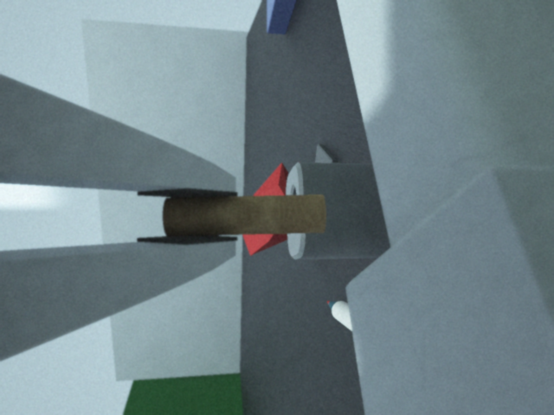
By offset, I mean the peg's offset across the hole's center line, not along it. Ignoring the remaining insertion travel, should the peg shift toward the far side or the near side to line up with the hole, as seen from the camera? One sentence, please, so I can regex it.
It should shift toward the far side.

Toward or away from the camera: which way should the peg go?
Away from the camera

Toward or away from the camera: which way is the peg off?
Toward the camera

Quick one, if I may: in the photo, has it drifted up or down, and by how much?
Down, 4 mm

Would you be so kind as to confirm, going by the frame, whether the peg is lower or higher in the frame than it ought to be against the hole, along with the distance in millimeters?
Lower, 4 mm

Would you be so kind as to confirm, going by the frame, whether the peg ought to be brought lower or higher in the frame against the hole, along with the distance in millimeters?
Higher, 4 mm

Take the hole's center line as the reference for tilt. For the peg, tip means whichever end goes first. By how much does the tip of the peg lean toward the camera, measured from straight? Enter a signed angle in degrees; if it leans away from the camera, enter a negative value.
6°

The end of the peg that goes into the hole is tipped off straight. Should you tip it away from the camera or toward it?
away

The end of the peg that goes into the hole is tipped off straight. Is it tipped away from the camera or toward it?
toward
